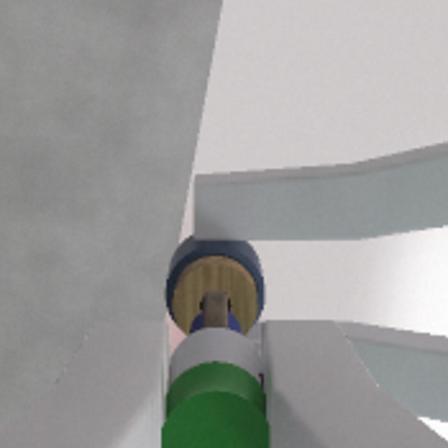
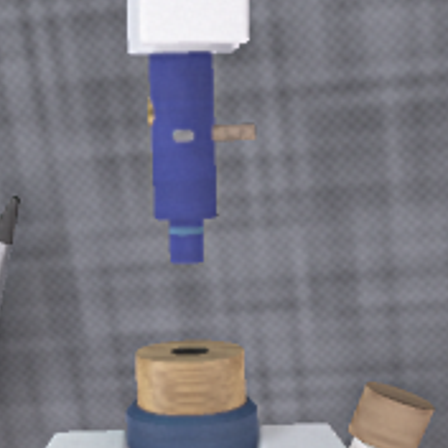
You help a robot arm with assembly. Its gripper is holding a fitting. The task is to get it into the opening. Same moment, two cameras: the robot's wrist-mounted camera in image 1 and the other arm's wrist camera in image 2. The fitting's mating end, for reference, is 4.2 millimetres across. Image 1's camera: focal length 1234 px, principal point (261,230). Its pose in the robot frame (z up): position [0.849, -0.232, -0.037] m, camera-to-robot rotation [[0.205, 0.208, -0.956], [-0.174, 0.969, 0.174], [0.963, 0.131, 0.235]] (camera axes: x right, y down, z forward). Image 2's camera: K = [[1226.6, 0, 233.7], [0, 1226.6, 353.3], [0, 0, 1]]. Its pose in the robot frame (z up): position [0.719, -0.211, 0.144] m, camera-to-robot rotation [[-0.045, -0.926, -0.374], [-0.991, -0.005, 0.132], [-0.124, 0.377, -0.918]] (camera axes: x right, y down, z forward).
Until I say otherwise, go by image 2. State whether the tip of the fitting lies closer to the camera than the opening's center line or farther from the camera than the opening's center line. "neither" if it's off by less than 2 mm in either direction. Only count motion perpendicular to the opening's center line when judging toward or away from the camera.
neither
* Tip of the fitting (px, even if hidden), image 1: (215,324)
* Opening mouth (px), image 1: (215,305)
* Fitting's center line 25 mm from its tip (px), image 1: (215,373)
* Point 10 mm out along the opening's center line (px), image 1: (215,321)
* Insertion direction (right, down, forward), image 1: [-0.04, -0.18, 0.98]
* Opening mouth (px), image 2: (190,351)
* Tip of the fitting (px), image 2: (187,261)
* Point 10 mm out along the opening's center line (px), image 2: (187,271)
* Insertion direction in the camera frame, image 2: [0.02, 0.98, 0.21]
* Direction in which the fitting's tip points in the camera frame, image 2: [0.02, 0.98, 0.21]
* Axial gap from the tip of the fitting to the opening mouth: 11 mm
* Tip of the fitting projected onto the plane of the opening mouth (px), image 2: (190,351)
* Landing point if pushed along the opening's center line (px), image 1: (215,305)
